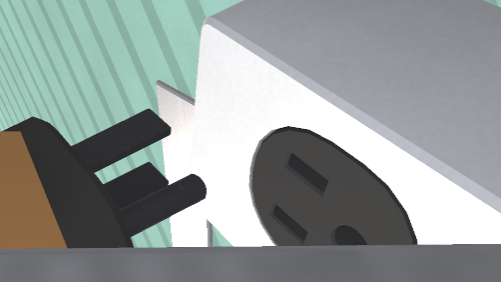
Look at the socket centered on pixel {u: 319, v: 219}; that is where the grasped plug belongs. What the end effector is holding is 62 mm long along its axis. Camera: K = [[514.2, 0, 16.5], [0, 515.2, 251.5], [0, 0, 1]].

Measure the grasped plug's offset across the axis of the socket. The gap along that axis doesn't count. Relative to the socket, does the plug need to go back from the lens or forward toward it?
Forward toward the lens, 5 mm.

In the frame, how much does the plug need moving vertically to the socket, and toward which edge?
19 mm, toward the bottom edge

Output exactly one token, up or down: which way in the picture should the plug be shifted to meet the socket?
down
